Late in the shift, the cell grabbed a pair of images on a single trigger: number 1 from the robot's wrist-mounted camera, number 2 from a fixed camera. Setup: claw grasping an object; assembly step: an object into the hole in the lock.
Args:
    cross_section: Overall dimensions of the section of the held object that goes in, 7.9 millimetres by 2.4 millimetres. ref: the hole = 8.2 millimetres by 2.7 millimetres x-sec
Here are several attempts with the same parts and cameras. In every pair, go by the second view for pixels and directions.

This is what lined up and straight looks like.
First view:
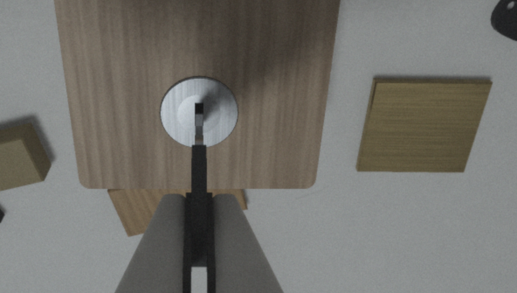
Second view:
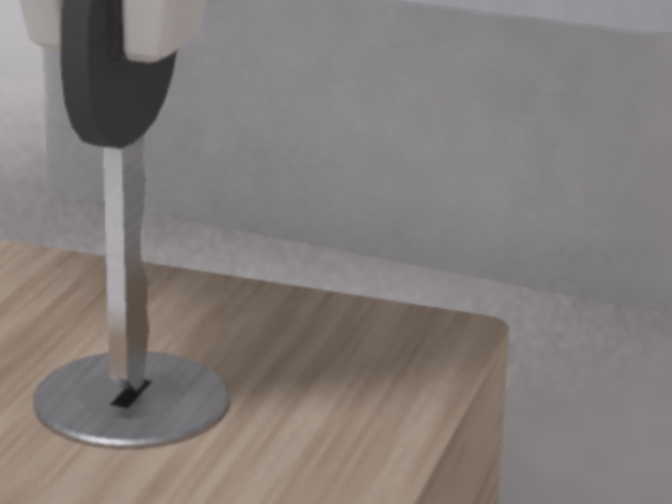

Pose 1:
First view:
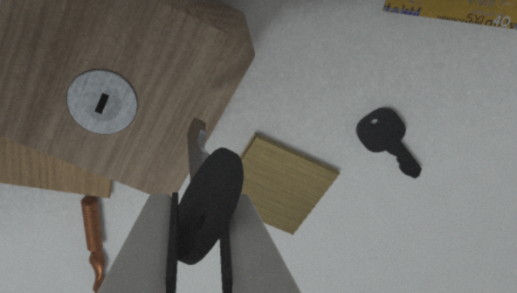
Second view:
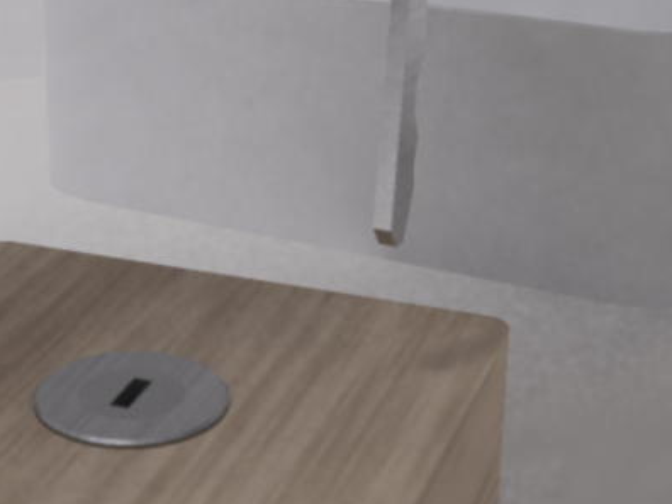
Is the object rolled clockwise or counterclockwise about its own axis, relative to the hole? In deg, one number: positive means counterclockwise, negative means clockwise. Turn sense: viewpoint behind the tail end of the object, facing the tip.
-4.8
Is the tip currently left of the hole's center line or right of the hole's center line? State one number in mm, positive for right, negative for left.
33
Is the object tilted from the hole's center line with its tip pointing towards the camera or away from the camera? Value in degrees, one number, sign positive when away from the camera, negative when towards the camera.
-3.2
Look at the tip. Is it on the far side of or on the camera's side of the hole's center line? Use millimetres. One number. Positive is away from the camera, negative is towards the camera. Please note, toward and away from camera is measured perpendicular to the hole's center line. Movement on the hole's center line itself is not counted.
6
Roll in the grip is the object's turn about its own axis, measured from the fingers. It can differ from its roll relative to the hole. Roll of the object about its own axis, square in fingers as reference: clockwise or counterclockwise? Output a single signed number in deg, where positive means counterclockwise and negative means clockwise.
-30.6
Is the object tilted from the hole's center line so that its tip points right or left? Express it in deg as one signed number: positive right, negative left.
-2.8

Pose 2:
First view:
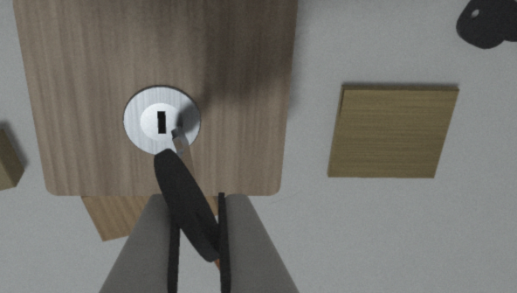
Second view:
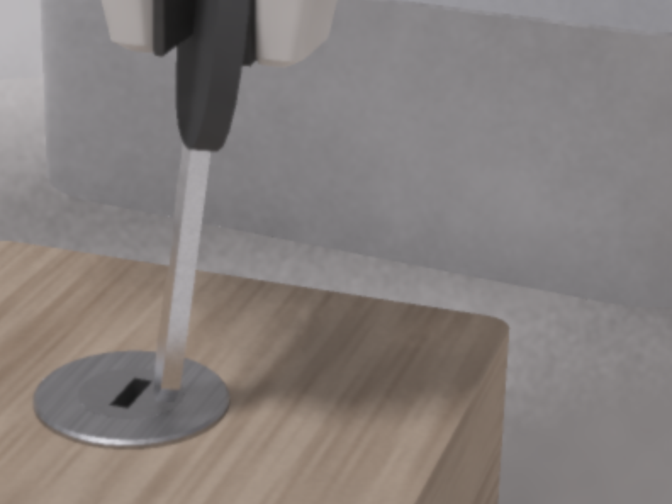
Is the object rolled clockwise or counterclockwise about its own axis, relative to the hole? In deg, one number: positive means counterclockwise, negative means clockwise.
29.1
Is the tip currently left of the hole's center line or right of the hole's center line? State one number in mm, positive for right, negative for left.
4
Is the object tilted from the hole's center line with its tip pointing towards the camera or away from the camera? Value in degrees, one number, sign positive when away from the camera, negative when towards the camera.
-3.7
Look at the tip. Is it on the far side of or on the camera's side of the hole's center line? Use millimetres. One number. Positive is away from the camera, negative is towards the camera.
-4
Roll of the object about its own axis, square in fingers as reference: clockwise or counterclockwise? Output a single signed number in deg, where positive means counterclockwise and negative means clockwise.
29.4
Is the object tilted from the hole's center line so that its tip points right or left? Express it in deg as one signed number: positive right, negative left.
-7.4

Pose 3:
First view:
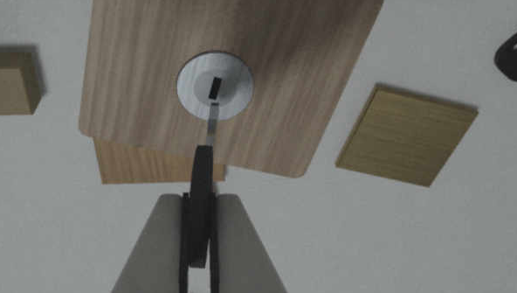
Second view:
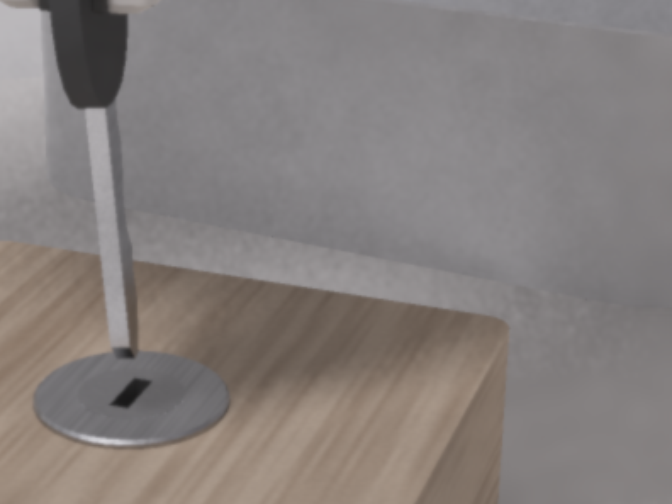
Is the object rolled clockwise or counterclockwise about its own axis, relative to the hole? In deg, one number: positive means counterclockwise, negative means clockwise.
13.4
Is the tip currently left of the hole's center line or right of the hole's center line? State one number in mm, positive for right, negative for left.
0
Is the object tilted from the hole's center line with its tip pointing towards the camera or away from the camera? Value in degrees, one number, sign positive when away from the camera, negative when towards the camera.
-1.7
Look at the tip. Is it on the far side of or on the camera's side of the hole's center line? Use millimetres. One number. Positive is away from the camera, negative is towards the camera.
-2
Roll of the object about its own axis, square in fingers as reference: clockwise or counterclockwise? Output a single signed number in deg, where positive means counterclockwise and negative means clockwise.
0.0
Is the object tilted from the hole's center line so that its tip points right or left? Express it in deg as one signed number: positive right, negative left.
4.2

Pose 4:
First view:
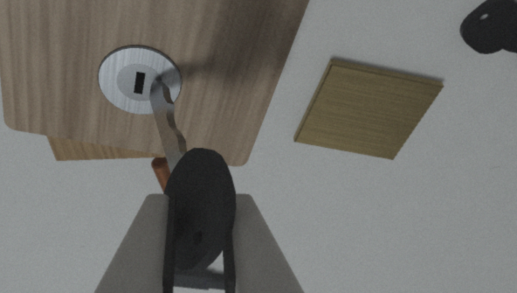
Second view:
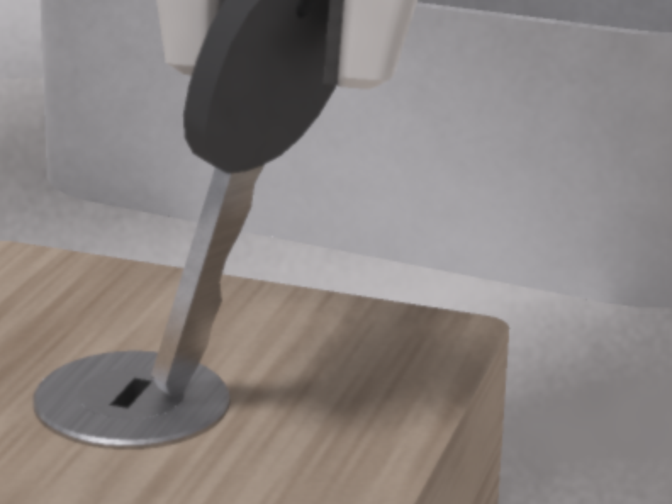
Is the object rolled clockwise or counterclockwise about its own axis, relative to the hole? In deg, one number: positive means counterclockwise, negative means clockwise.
-16.9
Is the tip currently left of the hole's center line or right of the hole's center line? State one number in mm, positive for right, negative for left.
5
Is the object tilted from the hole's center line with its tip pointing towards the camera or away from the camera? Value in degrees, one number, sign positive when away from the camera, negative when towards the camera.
6.3
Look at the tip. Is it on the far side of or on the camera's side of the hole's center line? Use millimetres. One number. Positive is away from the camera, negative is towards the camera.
0
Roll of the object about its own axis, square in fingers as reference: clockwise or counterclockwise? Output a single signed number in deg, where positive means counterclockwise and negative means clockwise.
-28.6
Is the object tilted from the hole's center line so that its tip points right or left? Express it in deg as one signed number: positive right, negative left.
-15.3

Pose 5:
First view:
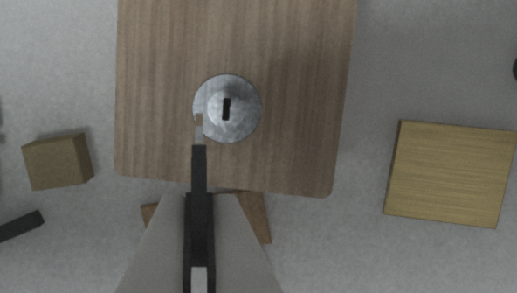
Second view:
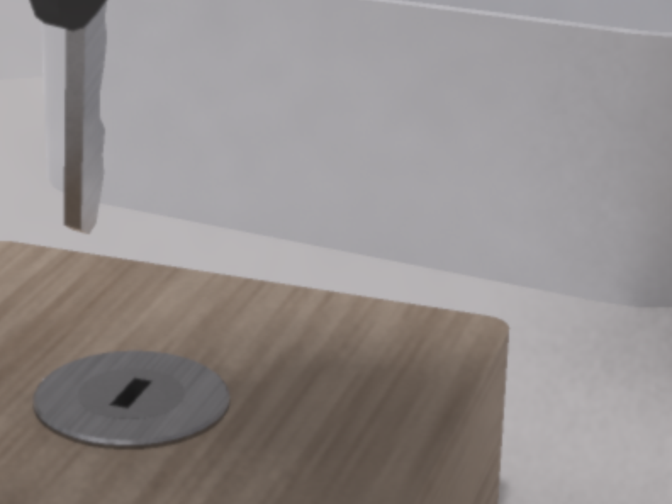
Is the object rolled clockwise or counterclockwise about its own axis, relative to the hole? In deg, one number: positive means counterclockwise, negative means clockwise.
2.5
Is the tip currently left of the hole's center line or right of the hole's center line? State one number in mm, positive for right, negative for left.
-5
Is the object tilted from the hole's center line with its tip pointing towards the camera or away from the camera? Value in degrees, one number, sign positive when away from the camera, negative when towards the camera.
18.6
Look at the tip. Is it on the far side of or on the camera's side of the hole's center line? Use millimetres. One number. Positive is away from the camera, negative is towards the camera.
3
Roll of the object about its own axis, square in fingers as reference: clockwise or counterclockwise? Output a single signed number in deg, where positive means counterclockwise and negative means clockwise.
0.0
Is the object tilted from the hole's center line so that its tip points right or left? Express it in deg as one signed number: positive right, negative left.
-2.5
